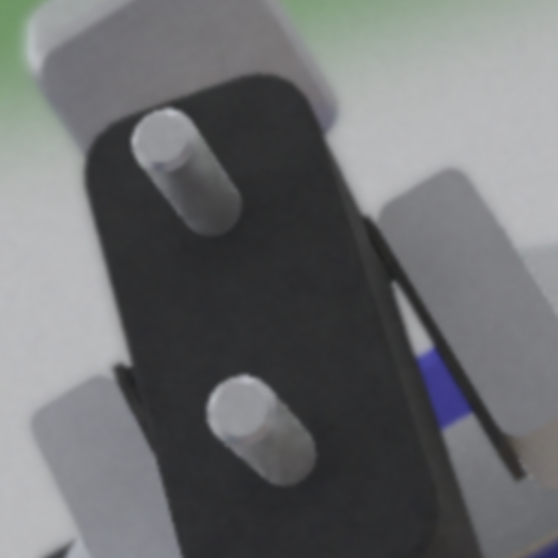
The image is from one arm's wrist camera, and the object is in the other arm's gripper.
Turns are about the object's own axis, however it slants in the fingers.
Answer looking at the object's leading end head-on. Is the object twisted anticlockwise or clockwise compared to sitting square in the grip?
clockwise
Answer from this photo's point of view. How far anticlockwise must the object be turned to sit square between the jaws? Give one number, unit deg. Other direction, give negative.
12
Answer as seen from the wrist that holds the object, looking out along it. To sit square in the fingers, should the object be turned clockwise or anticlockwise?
clockwise
